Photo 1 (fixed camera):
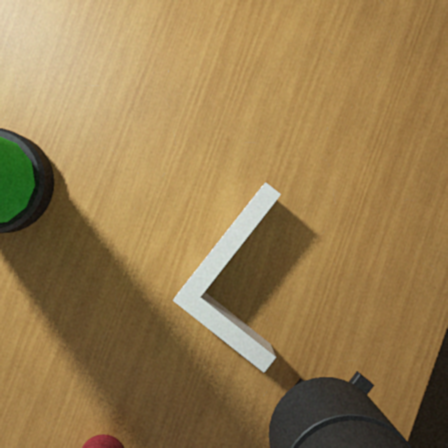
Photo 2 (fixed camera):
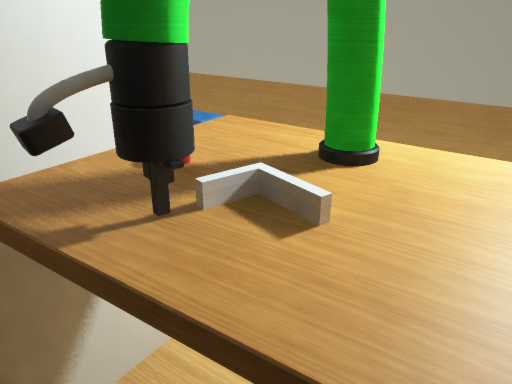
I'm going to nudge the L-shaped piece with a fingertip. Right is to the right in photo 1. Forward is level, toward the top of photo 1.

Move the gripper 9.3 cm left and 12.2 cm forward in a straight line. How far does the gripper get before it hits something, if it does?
About 3.7 cm
